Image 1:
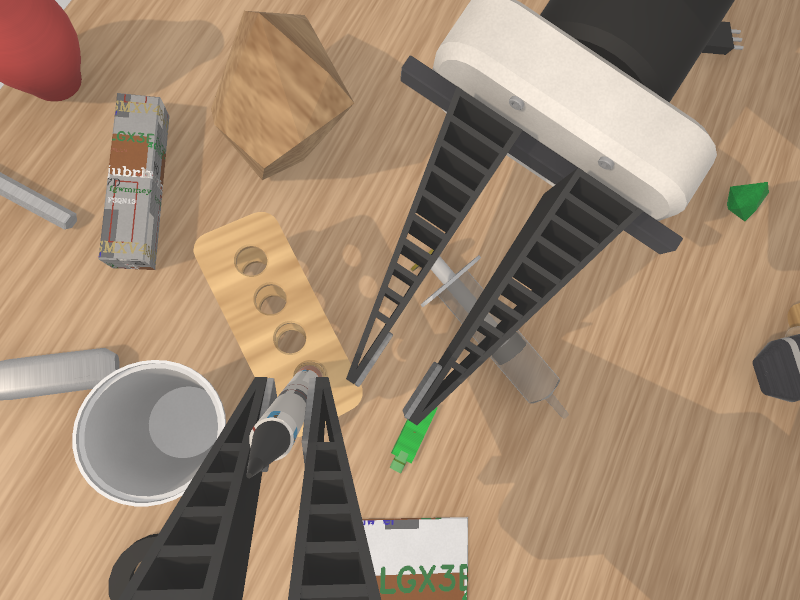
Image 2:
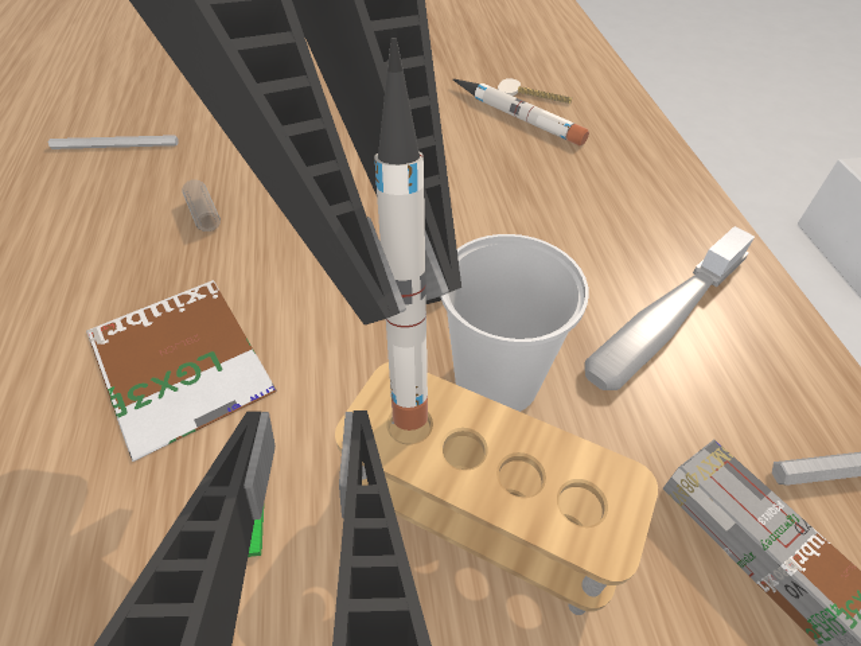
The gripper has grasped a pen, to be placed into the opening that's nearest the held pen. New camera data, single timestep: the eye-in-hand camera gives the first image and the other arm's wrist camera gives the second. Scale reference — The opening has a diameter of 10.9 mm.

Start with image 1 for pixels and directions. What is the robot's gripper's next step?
Swing the pen's top 7 degrees to the right and 12 degrees toward the top of the picture, pivoting on its lower end. Then guide it straight in.
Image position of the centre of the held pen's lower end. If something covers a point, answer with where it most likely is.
(309, 378)
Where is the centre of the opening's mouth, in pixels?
(310, 377)
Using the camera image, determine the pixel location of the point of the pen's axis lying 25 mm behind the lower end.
(299, 393)
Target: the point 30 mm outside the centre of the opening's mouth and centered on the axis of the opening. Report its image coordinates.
(312, 374)
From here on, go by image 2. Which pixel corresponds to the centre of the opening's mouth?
(409, 423)
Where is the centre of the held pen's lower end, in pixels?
(410, 419)
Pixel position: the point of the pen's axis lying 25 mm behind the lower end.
(407, 345)
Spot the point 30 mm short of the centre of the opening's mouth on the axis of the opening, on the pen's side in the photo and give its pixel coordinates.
(407, 354)
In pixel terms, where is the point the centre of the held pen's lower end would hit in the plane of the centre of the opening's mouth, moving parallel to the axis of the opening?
(410, 421)
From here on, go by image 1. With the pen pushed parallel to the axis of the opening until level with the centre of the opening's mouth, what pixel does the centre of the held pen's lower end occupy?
(309, 378)
